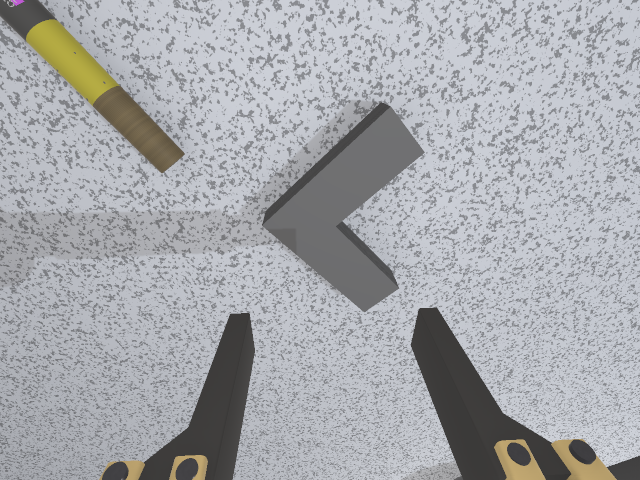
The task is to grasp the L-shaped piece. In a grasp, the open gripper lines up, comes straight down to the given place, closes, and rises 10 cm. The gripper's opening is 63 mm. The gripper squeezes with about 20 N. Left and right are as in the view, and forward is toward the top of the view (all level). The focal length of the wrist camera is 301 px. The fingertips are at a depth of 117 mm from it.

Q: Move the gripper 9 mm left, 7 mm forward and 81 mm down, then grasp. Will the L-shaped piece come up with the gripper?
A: Yes.

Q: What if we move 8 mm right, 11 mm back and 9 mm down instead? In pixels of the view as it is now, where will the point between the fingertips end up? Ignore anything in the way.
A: (349, 332)

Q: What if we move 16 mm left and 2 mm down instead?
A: (292, 327)

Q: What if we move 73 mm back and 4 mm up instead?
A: (331, 442)

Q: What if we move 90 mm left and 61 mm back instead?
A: (142, 429)

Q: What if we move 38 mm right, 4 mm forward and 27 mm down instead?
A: (410, 276)

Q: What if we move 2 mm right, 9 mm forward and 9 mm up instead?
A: (341, 332)
